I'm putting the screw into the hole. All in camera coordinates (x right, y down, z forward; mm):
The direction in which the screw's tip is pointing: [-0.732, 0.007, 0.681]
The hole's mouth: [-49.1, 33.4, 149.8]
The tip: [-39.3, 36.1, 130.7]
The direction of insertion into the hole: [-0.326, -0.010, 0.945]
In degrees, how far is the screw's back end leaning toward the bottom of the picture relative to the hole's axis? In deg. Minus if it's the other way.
-1
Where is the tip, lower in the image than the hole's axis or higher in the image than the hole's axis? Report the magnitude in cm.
0.25 cm lower
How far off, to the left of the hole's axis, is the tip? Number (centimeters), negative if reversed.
-0.30
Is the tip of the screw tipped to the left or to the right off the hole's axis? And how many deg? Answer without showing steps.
28° left
